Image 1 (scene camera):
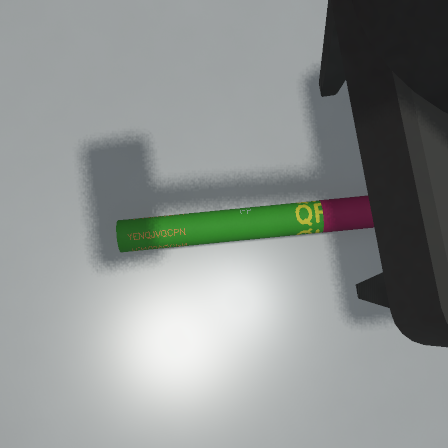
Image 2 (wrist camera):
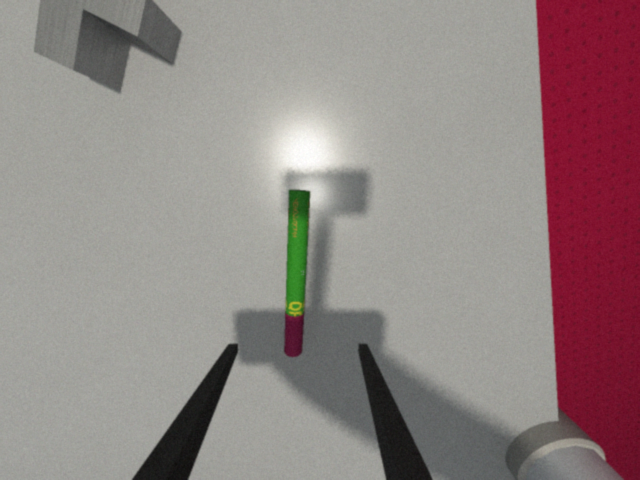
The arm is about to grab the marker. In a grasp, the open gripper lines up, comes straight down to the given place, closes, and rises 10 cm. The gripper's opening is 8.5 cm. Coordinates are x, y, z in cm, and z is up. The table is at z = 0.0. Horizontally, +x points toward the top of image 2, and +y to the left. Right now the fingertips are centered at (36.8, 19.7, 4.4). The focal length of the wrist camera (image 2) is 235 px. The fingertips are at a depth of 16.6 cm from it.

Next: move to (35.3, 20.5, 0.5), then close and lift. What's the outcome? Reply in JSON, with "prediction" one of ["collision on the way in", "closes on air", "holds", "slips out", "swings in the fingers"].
{"prediction": "holds"}
